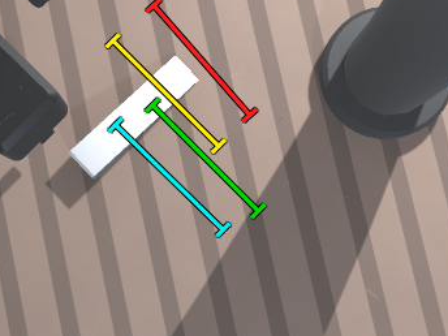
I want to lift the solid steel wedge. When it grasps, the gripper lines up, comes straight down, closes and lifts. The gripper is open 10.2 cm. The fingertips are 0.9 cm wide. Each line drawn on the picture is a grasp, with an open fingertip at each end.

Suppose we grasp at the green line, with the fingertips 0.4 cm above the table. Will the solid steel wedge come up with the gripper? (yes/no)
no
